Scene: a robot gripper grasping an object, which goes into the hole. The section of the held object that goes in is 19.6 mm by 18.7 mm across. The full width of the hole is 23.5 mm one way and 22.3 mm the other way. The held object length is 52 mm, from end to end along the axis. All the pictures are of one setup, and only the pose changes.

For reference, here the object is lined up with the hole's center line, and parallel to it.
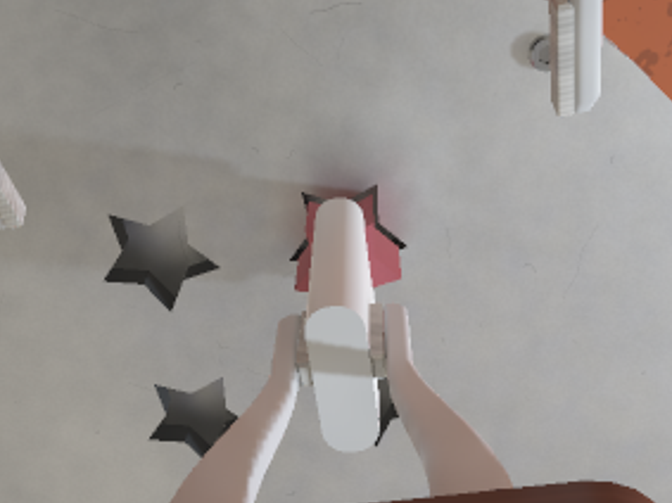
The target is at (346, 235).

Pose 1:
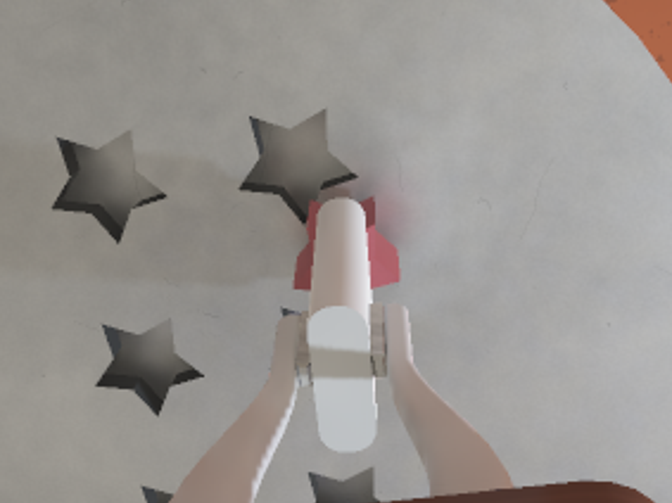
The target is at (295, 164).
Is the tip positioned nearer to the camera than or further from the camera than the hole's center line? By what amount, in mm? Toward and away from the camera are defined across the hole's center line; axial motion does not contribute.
9.8 mm further
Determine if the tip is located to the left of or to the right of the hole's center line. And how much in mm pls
13.5 mm right
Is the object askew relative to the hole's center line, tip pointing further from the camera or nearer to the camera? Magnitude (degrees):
5 degrees nearer
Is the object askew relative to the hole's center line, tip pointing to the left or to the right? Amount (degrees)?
5 degrees left
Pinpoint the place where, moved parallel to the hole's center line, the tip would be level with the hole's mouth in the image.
(346, 233)

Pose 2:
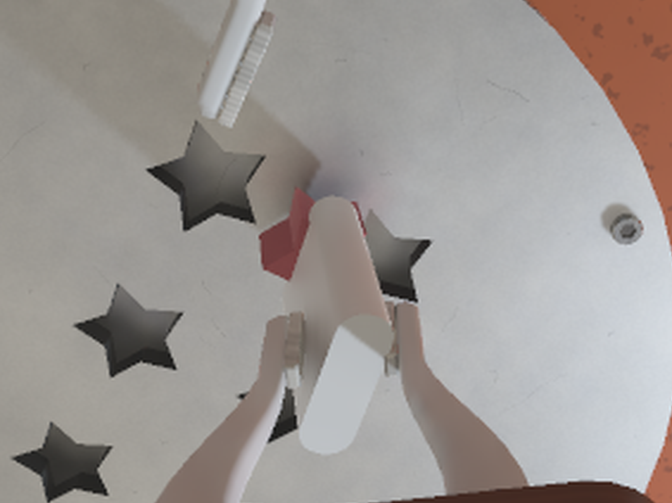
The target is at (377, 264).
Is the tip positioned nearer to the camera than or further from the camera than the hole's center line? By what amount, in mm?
9.4 mm nearer
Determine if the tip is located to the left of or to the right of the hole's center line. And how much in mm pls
12.9 mm left
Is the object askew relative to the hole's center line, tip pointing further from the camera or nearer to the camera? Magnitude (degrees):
2 degrees nearer
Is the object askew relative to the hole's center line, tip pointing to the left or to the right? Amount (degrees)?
8 degrees left
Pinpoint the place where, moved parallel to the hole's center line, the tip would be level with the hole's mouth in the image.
(313, 219)

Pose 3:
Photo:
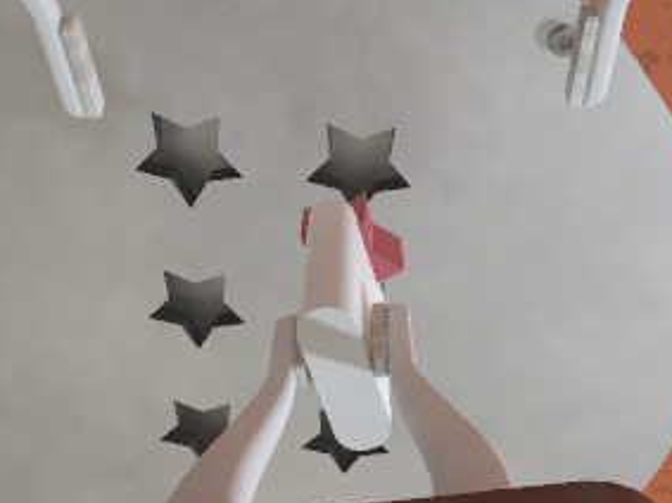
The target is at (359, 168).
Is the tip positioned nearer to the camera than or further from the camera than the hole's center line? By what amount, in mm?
1.9 mm further
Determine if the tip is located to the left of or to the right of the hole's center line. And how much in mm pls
1.0 mm left
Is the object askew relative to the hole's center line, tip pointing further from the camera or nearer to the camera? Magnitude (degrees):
5 degrees further
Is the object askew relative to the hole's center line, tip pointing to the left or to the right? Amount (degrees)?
2 degrees left
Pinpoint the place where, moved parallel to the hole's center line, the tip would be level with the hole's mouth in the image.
(353, 175)

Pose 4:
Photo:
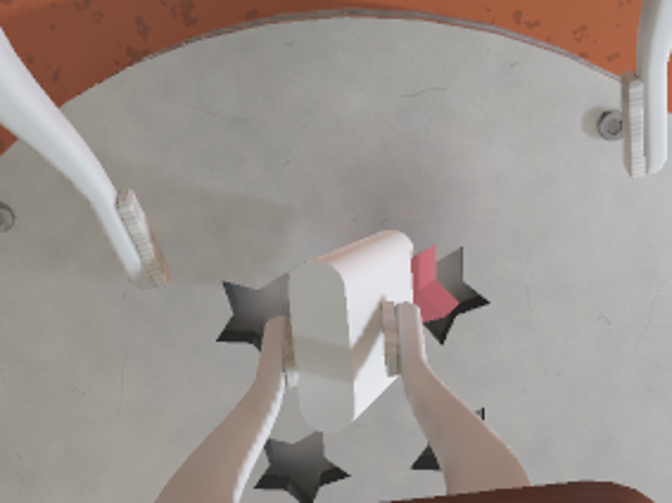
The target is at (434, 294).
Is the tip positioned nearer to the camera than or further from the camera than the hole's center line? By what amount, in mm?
8.1 mm nearer
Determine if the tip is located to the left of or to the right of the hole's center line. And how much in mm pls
5.0 mm left
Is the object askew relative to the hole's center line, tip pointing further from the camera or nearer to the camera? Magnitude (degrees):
13 degrees further
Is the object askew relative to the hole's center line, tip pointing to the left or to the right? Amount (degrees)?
14 degrees right
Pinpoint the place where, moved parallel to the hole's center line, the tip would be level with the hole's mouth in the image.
(409, 260)

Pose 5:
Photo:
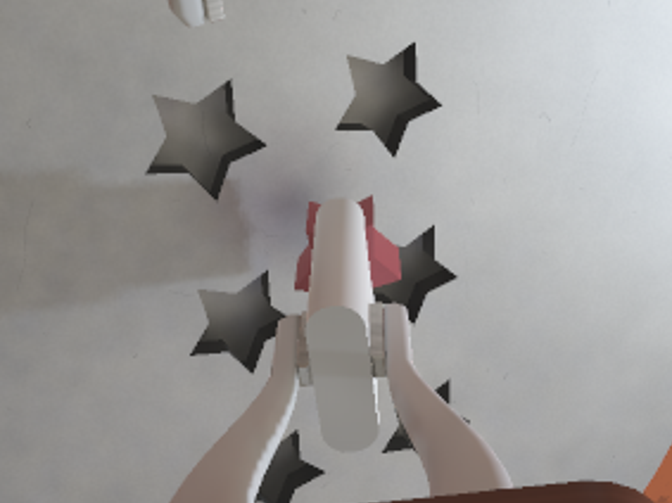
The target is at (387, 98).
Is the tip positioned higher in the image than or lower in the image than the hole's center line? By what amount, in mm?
23.7 mm lower
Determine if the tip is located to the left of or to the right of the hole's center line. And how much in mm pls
12.6 mm left
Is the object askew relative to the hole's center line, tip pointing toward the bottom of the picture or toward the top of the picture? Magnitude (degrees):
4 degrees up
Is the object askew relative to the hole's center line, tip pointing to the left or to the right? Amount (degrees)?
21 degrees right
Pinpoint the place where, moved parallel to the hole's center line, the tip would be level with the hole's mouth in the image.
(330, 221)

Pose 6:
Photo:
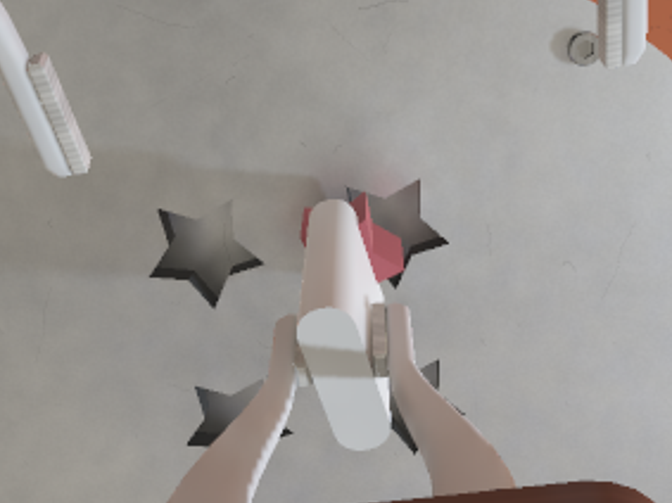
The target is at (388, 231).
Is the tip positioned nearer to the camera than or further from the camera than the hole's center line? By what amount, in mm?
0.1 mm nearer
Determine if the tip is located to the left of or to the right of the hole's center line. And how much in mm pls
8.0 mm left
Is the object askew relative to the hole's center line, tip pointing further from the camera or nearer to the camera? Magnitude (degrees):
7 degrees nearer
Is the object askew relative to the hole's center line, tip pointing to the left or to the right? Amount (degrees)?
1 degree left
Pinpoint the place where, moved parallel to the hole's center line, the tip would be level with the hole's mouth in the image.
(348, 230)

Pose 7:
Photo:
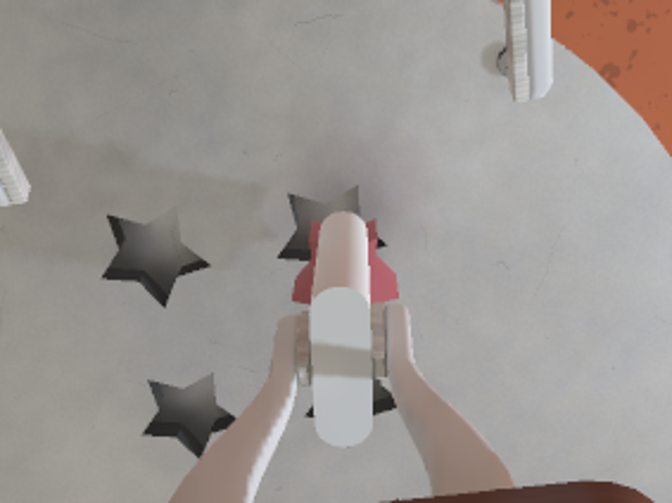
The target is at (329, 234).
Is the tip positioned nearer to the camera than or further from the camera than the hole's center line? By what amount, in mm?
0.4 mm further
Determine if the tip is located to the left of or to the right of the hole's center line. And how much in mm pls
3.4 mm right
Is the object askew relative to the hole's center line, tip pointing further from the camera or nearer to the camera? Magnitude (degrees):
4 degrees further
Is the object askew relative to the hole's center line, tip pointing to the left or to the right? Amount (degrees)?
0 degrees
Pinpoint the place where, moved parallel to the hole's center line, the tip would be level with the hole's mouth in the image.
(346, 237)
